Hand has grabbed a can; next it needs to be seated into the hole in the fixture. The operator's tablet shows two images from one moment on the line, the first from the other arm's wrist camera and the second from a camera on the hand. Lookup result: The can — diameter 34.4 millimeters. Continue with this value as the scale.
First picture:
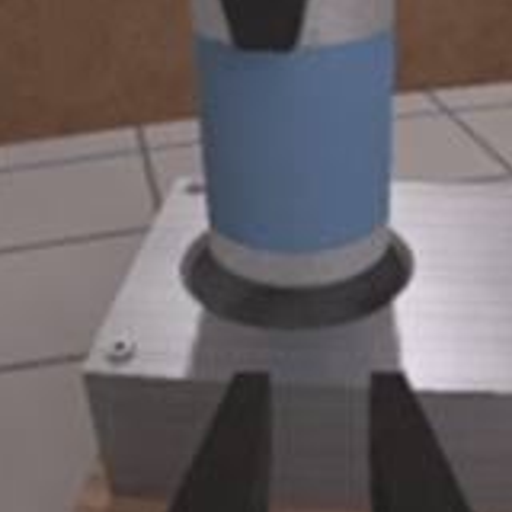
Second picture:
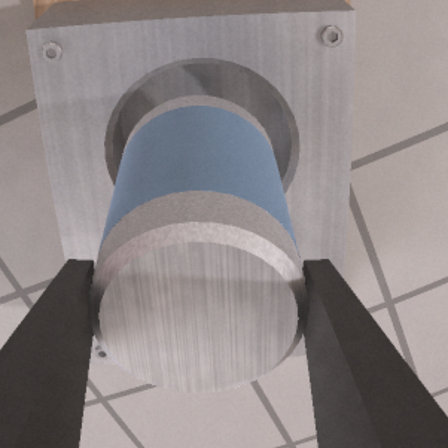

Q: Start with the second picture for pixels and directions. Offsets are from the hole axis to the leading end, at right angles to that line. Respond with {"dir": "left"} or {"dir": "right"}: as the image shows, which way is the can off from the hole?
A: {"dir": "left"}

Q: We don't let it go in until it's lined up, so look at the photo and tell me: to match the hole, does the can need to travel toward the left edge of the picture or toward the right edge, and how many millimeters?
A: Toward the right edge, 1 mm

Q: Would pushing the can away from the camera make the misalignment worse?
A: Yes
